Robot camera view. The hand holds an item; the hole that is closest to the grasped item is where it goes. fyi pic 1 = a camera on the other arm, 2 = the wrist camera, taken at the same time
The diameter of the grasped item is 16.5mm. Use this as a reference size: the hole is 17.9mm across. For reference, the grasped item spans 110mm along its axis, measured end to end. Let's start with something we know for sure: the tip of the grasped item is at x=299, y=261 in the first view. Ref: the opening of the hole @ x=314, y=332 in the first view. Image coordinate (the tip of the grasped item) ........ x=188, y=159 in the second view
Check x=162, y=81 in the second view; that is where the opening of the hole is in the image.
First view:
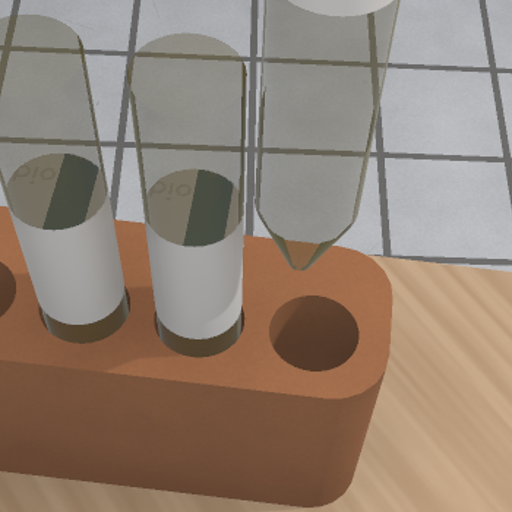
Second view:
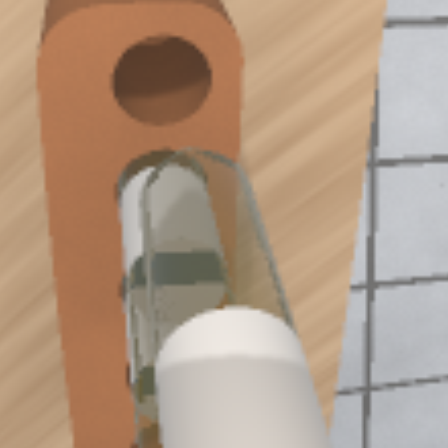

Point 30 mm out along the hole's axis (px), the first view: x=329, y=235
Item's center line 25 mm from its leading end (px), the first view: x=312, y=155
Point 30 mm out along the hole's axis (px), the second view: x=175, y=147
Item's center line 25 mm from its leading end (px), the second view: x=203, y=235
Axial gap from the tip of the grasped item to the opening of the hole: 25 mm
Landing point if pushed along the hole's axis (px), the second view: x=175, y=102
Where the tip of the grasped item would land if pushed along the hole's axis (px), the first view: x=290, y=339
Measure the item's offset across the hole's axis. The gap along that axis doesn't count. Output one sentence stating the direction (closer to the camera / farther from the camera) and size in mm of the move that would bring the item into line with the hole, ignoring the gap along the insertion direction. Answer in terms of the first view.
Move it 2 mm farther from the camera.
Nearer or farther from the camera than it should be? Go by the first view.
nearer
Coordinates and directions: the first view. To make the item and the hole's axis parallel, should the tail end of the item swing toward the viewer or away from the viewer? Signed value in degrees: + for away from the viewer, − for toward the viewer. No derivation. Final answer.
-1
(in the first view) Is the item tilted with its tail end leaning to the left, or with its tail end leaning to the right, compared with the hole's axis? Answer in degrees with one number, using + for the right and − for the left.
0
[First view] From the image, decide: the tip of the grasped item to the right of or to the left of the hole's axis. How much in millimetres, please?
4 mm left
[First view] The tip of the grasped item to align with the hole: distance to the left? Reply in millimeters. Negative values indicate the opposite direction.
-4
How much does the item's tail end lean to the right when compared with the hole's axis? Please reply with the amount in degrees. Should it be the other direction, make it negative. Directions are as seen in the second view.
-1
